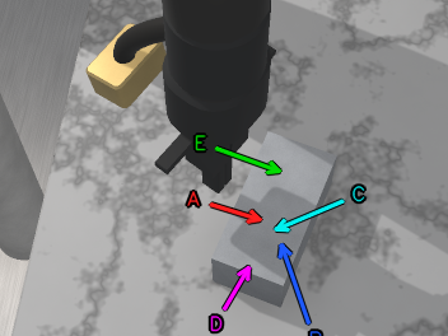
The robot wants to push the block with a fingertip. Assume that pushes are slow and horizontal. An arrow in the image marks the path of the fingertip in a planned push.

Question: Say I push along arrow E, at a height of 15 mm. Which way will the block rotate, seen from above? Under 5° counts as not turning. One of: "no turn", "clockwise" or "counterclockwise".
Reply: clockwise
